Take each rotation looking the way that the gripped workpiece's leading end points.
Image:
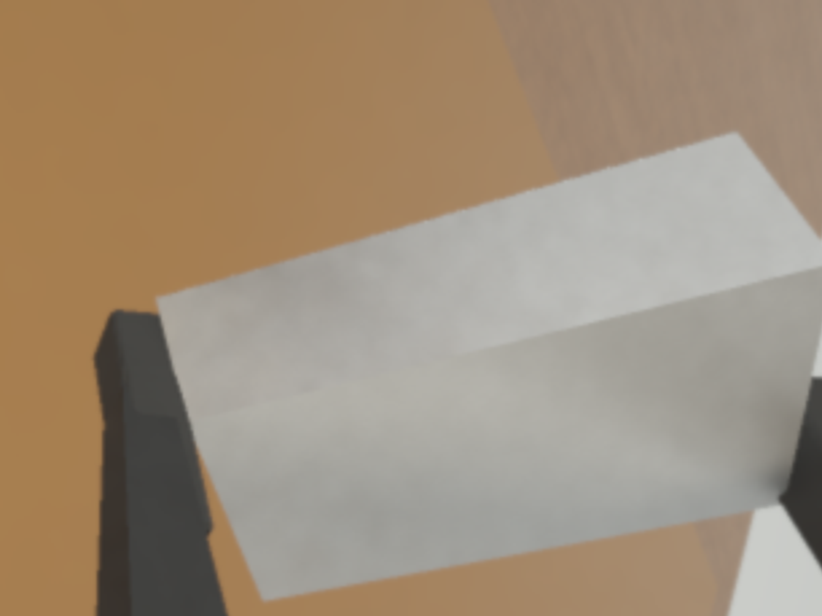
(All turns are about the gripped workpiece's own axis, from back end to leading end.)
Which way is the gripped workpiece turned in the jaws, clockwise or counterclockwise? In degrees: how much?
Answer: counterclockwise, 30°
